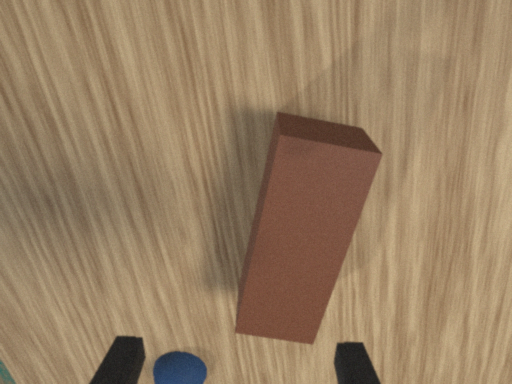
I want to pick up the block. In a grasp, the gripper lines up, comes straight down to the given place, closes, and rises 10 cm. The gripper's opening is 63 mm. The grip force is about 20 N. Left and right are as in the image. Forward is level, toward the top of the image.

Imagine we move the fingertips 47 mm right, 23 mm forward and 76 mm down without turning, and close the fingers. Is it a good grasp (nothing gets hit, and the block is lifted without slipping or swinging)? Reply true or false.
false
